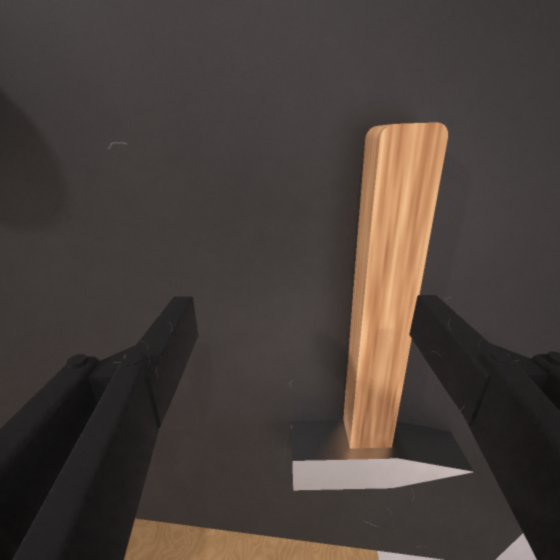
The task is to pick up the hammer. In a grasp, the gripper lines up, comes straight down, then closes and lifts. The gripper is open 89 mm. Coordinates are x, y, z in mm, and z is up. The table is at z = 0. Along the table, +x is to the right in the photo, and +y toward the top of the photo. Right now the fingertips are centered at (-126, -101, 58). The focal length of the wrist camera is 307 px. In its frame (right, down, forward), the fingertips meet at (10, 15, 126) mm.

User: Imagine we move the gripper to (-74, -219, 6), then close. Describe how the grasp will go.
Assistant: It's held firmly, and lifts cleanly.
